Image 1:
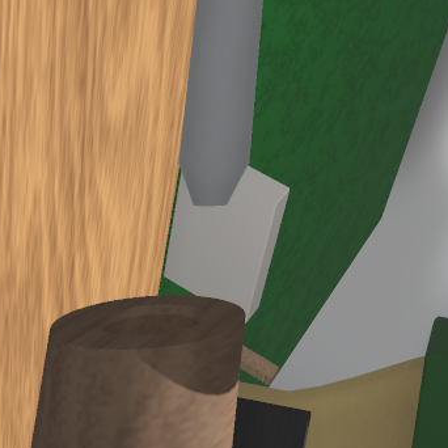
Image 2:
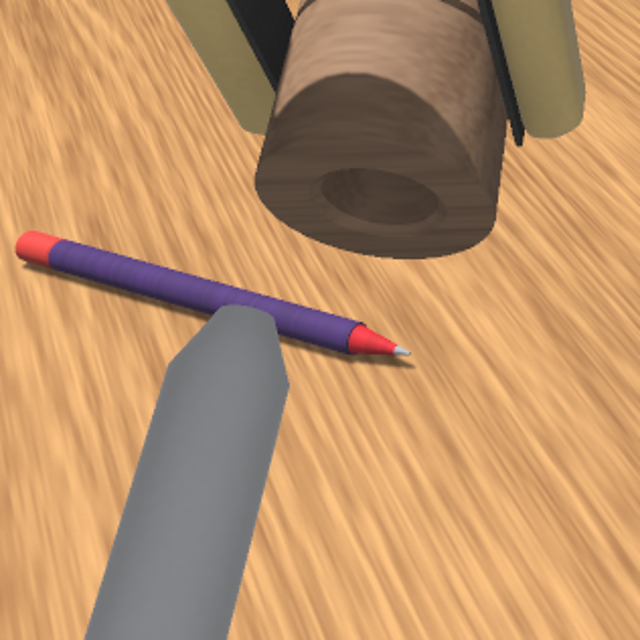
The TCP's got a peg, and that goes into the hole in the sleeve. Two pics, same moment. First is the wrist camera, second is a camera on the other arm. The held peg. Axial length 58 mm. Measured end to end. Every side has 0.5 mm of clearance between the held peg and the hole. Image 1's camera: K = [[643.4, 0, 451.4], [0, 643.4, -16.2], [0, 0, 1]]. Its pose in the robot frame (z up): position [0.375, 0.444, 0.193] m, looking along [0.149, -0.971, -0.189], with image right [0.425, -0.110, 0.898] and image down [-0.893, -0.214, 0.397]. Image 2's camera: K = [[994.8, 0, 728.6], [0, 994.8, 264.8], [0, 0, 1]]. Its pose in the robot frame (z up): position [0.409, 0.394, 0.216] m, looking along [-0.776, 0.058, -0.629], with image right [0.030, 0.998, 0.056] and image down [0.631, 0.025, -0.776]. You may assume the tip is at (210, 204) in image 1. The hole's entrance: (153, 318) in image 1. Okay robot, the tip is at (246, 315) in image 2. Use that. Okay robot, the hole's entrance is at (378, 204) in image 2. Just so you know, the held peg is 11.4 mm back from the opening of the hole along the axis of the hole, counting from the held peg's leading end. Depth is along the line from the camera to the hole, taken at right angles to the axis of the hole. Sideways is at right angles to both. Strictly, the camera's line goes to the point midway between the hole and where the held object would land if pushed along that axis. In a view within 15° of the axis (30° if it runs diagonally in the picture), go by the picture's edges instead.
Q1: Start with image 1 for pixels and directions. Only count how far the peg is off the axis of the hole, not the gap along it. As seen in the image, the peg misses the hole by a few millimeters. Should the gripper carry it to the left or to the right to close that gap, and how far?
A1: To the left, 4.9 mm
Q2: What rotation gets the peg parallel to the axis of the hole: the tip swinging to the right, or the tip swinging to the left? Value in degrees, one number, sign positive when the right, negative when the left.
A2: -1
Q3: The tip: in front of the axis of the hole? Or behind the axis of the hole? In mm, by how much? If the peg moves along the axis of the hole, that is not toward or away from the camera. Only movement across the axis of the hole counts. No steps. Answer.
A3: 6.9 mm behind
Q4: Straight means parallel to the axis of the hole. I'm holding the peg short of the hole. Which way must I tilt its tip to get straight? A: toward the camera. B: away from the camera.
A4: B
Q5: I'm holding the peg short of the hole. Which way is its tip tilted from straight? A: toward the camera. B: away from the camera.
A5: A
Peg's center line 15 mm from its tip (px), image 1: (221, 88)
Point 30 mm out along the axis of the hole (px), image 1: (187, 54)
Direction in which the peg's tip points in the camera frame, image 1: [-0.01, 0.97, -0.26]
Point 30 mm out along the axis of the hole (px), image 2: (313, 552)
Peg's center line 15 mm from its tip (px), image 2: (195, 501)
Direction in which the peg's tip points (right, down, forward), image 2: [0.04, -0.90, 0.44]
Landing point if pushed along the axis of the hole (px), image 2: (276, 195)
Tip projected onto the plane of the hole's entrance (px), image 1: (199, 300)
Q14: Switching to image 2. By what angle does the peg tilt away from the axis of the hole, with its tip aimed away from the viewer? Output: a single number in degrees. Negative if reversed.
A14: -3
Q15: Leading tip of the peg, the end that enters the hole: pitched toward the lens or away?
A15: Toward the lens
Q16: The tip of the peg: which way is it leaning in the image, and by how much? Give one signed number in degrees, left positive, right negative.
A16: -2°
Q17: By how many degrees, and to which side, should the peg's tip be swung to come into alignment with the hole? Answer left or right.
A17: 2 degrees, left
